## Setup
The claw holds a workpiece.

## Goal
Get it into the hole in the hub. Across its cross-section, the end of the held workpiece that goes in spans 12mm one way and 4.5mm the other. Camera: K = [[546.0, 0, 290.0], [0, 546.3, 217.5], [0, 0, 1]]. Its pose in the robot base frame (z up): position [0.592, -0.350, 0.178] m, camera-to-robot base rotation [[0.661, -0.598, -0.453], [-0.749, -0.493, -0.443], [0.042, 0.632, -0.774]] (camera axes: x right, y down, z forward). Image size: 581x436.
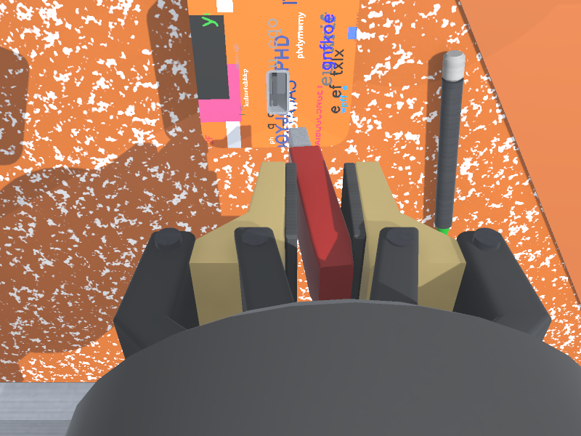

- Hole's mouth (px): (278, 92)
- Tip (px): (297, 147)
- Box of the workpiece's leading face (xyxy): [288, 126, 306, 167]
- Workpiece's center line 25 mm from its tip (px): (312, 203)
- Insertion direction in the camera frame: [-0.04, -0.63, 0.77]
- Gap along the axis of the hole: 26 mm
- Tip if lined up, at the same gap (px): (280, 138)
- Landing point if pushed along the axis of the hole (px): (292, 100)
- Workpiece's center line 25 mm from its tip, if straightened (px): (302, 205)
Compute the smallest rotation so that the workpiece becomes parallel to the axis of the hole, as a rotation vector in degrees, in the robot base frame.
[-3, -4, 0]
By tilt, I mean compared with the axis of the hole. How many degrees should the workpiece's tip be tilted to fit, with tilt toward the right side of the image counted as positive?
4.9°
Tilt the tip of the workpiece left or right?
Right
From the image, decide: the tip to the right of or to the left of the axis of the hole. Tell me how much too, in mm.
4 mm right
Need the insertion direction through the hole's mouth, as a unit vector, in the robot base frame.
[0.00, 0.00, -1.00]
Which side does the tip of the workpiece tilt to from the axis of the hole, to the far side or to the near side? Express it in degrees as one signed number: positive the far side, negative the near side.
1.1
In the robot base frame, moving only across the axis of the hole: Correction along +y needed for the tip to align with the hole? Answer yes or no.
Yes
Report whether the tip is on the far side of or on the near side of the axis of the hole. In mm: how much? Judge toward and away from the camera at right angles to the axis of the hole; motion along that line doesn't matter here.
3 mm to the far side
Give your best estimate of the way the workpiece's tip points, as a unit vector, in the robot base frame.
[-0.07, 0.05, -1.00]
